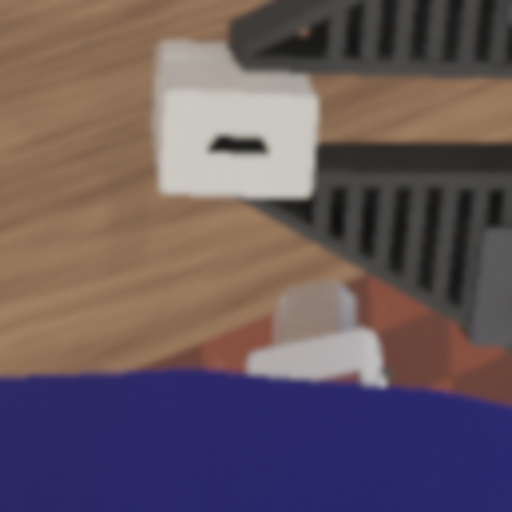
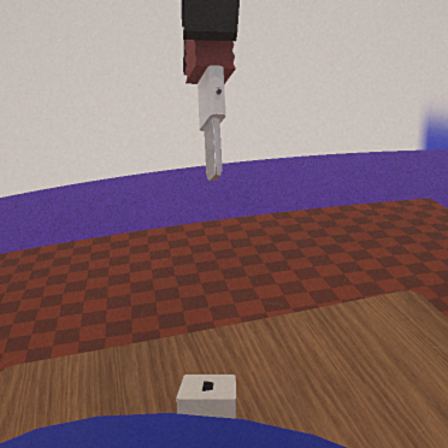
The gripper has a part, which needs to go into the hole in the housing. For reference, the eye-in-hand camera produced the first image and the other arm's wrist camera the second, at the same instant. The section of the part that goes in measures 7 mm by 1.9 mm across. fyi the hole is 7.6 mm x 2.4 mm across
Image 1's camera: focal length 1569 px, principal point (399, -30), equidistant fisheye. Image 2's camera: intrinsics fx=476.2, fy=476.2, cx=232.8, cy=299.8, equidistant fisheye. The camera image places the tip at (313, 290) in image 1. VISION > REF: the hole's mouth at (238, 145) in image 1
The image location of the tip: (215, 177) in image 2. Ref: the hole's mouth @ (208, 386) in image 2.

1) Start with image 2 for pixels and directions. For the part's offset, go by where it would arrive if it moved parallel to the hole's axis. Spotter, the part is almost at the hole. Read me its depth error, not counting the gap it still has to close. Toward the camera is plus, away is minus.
+2.4 mm
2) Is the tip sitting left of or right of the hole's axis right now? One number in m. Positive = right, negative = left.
0.0018
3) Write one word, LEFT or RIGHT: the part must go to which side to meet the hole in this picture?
LEFT
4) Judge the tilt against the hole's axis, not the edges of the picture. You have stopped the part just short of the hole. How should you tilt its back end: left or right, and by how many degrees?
Right, 2.9°
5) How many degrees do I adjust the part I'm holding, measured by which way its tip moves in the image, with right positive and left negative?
-2.9°
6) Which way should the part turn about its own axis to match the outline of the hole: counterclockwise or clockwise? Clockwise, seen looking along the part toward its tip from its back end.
clockwise
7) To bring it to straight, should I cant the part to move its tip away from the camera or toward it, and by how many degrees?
Tip away from the camera, 7.6°
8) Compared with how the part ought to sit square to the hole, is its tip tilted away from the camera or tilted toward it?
Toward it
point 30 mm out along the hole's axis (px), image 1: (265, 241)
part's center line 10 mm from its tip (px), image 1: (313, 344)
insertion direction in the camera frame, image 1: [-0.19, -0.21, 0.96]
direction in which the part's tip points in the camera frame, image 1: [-0.05, -0.26, 0.96]
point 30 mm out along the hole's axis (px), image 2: (206, 253)
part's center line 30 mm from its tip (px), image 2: (208, 53)
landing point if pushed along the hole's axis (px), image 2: (216, 389)
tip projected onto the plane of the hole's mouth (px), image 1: (260, 130)
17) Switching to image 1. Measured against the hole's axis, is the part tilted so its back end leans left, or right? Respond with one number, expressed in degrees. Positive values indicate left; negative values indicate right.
8.1
